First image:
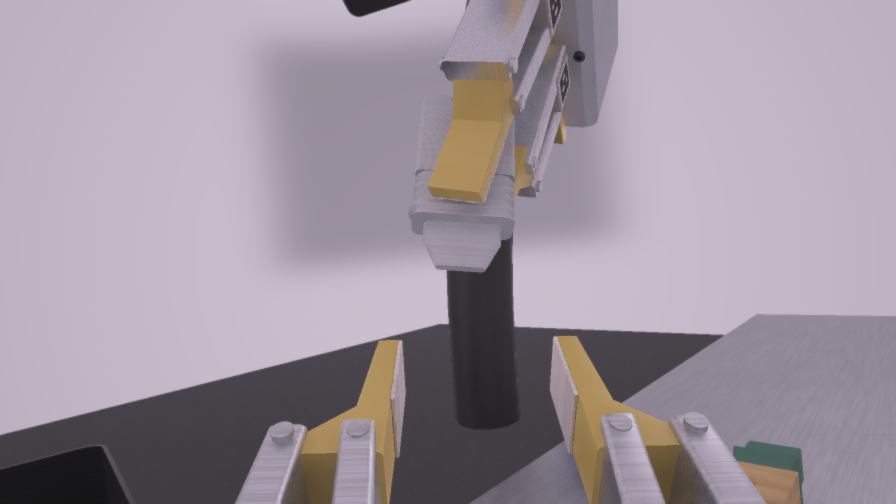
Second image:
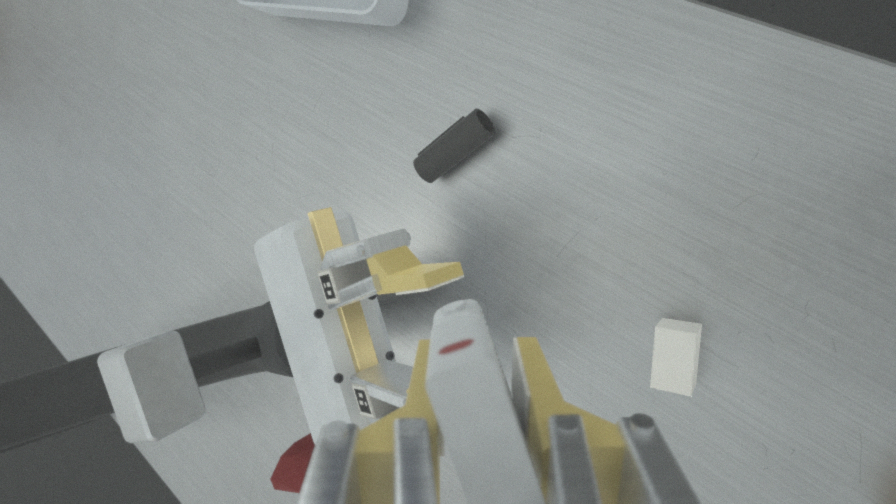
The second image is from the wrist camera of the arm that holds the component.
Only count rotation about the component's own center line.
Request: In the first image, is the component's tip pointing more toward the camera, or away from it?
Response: Toward
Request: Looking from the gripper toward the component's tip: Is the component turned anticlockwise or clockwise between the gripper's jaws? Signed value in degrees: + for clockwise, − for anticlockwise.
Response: -17.9
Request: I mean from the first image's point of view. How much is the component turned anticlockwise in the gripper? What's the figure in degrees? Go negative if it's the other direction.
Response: -17.9
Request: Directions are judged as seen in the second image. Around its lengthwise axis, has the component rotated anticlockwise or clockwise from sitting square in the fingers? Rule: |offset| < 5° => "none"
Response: Anticlockwise
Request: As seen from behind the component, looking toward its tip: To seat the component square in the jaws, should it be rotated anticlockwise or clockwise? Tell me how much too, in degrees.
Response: 17.9° clockwise
